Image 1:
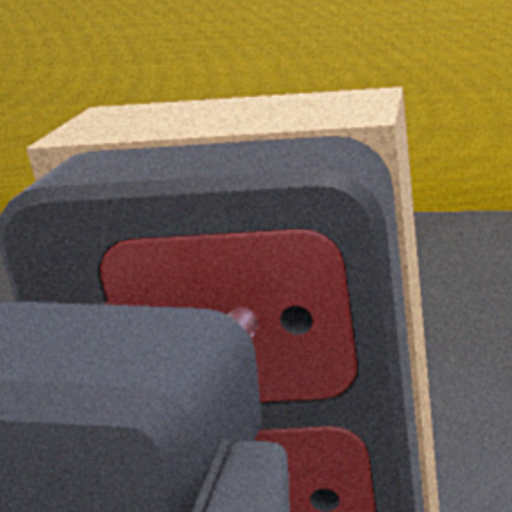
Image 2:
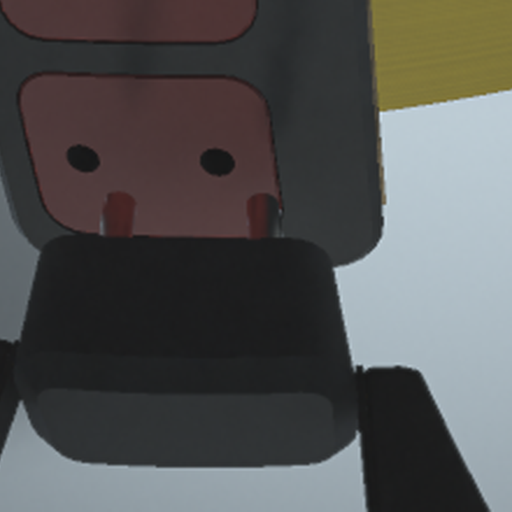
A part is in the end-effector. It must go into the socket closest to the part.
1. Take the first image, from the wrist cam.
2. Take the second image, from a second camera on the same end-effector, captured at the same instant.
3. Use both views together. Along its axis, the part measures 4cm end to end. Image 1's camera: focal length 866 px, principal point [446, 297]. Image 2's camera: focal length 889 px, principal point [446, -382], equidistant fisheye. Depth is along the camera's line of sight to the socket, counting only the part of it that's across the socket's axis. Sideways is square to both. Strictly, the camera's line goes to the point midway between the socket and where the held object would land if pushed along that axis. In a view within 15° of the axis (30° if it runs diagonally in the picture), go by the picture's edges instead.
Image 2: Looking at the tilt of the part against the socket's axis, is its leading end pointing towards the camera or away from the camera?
Towards
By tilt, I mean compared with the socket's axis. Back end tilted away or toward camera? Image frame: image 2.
away
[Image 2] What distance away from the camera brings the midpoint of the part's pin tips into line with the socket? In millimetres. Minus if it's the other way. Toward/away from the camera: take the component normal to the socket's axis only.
-2
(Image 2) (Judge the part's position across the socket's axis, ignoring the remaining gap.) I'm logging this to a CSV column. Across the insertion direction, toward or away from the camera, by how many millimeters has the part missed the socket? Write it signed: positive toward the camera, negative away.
-2
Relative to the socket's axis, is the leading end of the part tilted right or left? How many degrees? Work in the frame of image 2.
Left, 6 deg
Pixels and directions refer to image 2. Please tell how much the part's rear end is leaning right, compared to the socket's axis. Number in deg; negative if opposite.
6
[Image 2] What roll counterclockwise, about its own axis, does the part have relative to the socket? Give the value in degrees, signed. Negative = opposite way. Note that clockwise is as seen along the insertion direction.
-4
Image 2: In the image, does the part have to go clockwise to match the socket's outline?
No.
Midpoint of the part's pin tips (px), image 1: [177, 317]
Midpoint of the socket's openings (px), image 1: [231, 323]
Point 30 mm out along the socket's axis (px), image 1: [173, 444]
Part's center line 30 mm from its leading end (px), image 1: [71, 430]
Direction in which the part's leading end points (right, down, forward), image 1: [0.09, -0.38, 0.92]
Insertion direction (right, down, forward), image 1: [0.00, -0.43, 0.90]
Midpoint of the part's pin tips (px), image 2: [191, 203]
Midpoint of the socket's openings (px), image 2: [149, 161]
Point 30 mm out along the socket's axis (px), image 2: [106, 300]
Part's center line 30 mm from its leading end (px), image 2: [188, 366]
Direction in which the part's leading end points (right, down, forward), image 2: [-0.22, -0.04, 0.97]
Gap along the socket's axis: 5 mm
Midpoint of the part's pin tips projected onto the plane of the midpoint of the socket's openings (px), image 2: [195, 184]
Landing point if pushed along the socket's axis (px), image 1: [186, 303]
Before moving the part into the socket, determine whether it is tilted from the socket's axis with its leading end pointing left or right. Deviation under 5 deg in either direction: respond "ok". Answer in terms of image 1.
Right
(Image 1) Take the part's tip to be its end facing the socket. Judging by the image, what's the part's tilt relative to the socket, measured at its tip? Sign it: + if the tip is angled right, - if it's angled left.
6°
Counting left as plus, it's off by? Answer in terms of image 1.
7 mm
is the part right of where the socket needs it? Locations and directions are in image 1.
no
